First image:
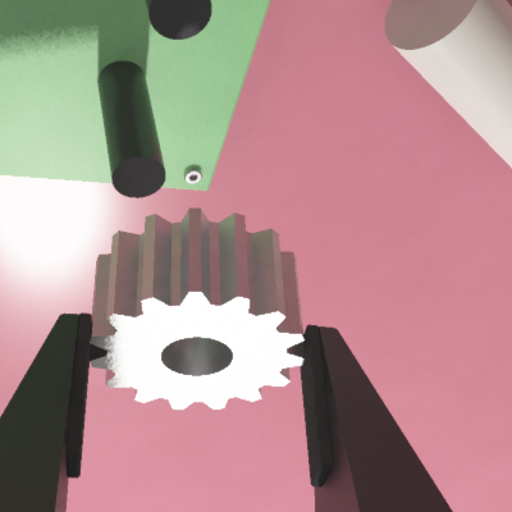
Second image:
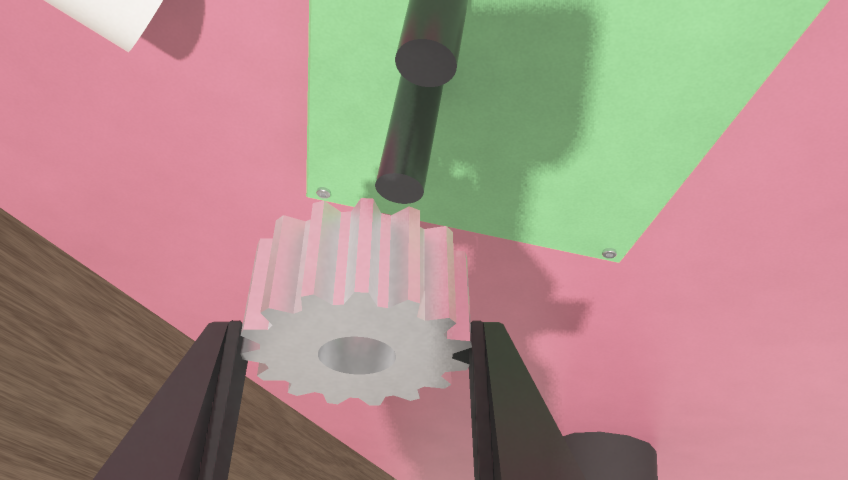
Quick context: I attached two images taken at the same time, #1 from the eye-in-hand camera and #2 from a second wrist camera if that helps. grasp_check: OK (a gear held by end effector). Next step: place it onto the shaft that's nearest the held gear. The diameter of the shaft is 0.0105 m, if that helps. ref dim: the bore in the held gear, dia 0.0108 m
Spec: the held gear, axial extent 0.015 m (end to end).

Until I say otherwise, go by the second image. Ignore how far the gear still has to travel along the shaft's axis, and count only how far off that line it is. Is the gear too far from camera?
Yes

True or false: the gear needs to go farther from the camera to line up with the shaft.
False

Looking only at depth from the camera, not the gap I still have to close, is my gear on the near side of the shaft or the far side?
It's on the far side.

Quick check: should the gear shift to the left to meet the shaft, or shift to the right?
It should shift to the right.

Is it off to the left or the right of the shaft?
left

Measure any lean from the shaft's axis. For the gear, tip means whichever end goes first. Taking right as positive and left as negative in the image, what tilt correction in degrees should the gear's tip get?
8°

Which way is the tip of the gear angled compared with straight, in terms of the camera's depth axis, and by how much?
Away from the camera, 7°
